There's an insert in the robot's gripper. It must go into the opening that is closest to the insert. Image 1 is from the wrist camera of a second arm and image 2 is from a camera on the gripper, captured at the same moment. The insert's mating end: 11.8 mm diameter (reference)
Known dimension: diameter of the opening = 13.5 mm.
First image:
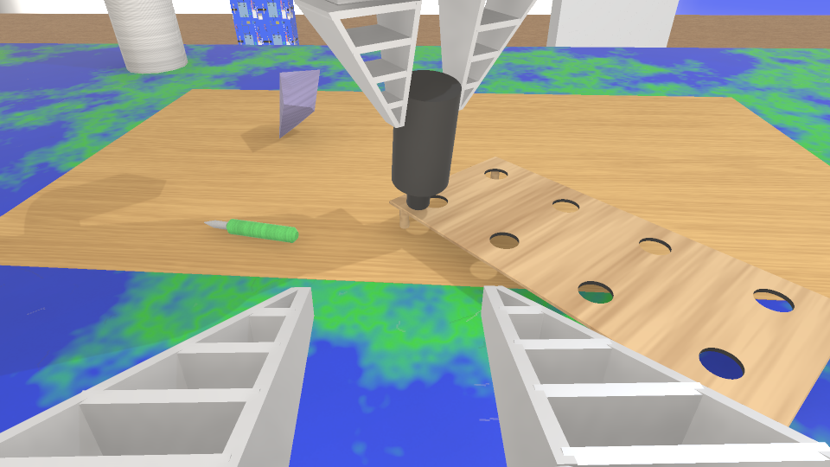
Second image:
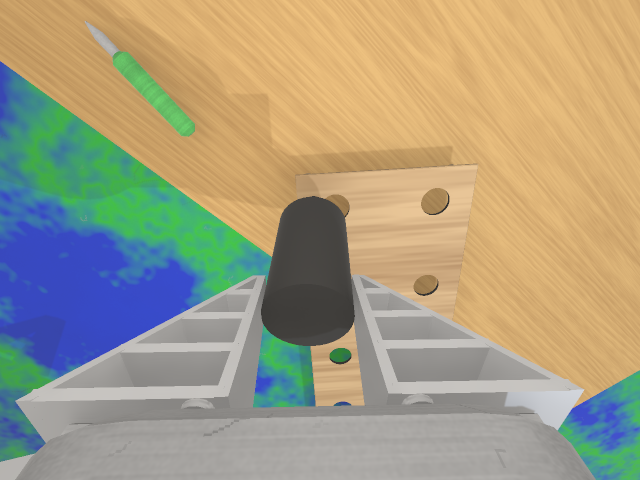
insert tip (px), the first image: x=417, y=203
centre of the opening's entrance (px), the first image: x=435, y=201
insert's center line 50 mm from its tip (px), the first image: x=425, y=115
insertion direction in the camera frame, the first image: [0.01, 0.83, 0.56]
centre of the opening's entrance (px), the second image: x=335, y=208
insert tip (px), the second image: x=313, y=206
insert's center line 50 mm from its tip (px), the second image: x=309, y=283
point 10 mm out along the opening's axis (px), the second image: x=337, y=216
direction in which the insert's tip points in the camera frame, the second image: [0.01, -0.60, 0.80]
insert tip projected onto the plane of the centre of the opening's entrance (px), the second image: x=313, y=205
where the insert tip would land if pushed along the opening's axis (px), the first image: x=417, y=206
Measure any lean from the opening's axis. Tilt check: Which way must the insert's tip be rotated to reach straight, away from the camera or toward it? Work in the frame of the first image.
The tip must be rotated 10° toward the camera.
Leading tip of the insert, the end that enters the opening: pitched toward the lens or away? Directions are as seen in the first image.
Away
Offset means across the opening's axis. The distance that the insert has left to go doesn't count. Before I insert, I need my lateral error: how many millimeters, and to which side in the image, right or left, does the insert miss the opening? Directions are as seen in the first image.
9 mm, left
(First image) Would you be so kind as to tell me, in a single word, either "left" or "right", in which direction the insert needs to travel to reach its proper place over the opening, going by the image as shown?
right
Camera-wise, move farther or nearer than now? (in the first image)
Farther
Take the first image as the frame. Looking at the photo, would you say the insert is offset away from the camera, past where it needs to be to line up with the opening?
No
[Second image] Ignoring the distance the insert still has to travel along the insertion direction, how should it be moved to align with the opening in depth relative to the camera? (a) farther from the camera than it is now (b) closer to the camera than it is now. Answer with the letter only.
a
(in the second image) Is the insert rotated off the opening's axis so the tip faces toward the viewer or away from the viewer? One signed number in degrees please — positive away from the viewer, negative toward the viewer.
-10
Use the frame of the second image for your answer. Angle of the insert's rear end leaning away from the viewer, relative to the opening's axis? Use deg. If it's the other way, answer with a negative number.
10
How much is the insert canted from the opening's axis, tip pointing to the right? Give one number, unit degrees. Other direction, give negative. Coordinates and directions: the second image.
4
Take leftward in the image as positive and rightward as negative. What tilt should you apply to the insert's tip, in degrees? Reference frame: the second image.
4°
